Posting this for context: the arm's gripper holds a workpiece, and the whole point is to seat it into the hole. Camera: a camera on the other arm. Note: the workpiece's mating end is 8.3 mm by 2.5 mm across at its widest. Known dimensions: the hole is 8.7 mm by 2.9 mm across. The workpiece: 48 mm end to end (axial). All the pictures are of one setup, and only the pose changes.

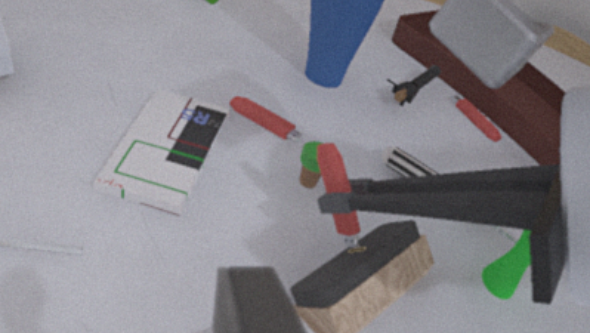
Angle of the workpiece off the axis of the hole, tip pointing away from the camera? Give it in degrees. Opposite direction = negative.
+7
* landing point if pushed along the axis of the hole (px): [355, 253]

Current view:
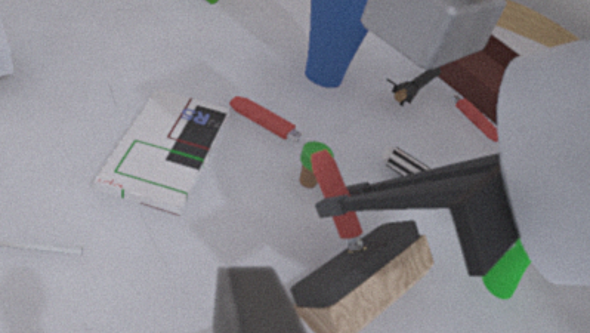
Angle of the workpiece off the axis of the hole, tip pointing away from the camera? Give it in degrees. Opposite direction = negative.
0
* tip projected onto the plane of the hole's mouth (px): [357, 249]

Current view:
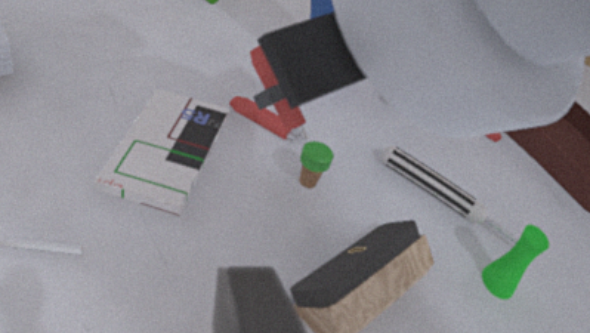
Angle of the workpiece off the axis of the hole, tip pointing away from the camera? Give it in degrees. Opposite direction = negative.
+1
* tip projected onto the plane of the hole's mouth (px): [346, 247]

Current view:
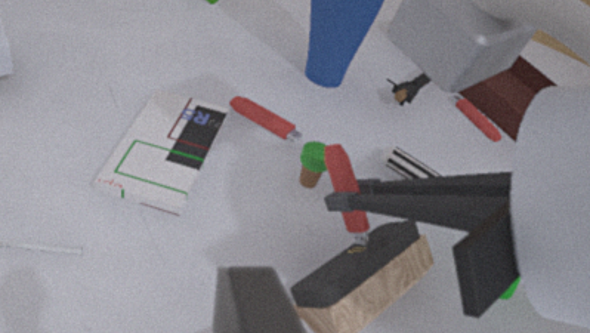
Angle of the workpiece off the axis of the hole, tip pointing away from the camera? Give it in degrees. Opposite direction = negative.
+5
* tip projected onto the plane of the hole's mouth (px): [363, 246]

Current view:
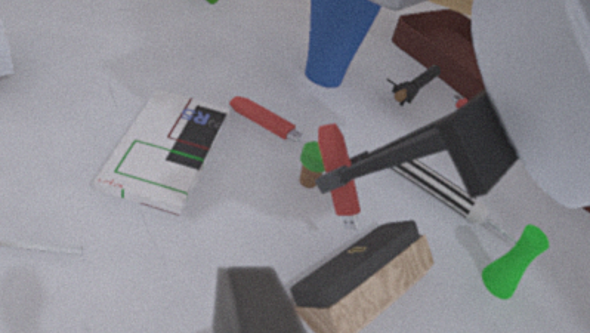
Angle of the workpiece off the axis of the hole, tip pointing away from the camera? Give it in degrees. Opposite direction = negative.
+3
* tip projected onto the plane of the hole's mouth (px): [359, 249]

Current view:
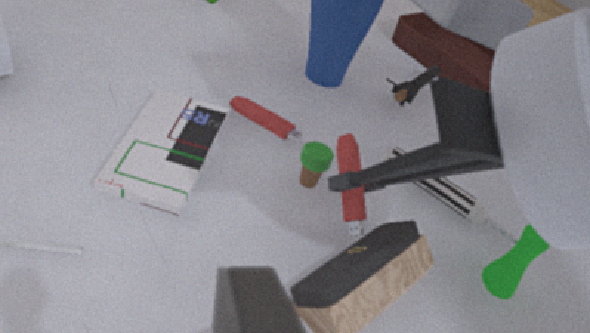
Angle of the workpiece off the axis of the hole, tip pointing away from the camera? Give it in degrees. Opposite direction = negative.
-18
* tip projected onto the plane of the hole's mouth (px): [360, 245]

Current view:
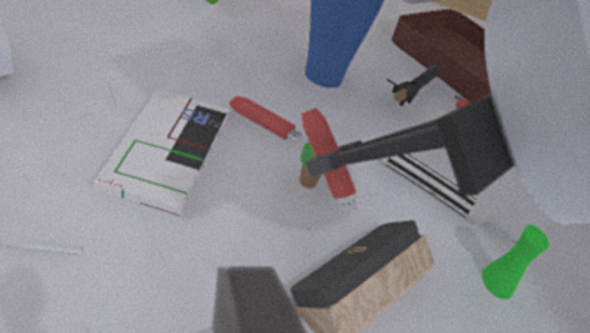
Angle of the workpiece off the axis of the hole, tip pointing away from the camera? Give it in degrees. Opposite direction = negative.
0
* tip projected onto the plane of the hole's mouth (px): [365, 248]

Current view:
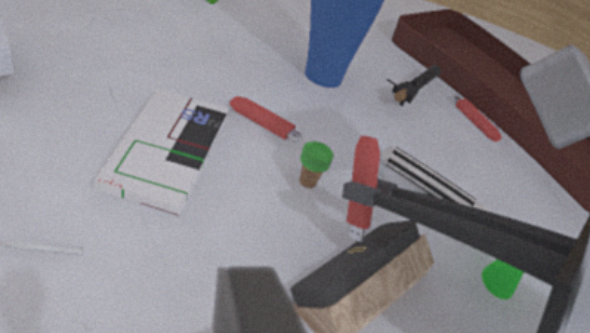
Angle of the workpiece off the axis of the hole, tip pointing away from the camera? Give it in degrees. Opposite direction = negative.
+8
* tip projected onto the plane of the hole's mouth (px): [359, 247]
